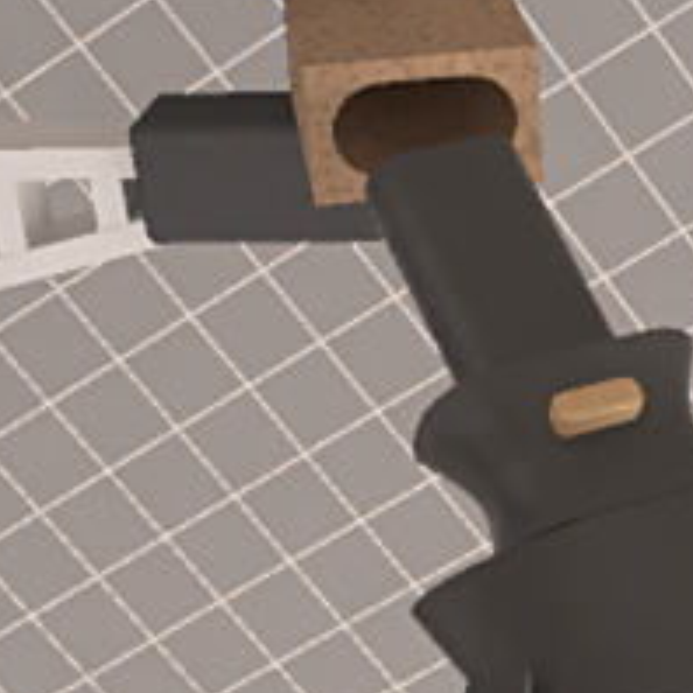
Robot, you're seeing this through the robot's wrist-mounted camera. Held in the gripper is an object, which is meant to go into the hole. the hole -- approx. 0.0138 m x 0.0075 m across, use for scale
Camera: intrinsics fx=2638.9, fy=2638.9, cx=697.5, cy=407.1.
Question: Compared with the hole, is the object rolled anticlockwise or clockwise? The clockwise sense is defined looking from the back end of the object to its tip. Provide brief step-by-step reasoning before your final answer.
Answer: Across its tip, its midline runs from (365, 184) to (509, 153)
Matched to the hole, that would run from (365, 188) to (510, 150)
So it's rolled about 4° clockwise
Answer: clockwise
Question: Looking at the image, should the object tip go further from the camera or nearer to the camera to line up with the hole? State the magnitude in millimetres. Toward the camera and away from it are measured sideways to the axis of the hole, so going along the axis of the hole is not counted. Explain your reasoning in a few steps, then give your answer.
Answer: Tip at (438, 169), hole at (425, 126)
Gap along the axis ≈ 4.5 mm
Pushed straight in, it lands at (431, 146)
Its miss has a component of 20.9 px further from the camera
Scale that way ≈ 12.55 px/mm
Offset = 20.9 / 12.55 = 1.7 mm
Answer: 1.7 mm nearer
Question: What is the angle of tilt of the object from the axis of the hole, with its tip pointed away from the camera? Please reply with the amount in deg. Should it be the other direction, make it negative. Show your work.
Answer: If it were straight, the object would be seen about 23° from end-on
It's seen about 56° from end-on
Its back end leans 56 - 23 = 33° further from the camera, so its tip points nearer to the camera
Answer: -33
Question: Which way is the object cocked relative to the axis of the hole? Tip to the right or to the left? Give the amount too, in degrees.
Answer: 7 degrees left
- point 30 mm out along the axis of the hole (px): (481, 293)
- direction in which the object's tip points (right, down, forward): [-0.42, -0.78, 0.45]
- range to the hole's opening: 19.8 cm
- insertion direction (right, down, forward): [-0.21, -0.45, 0.87]
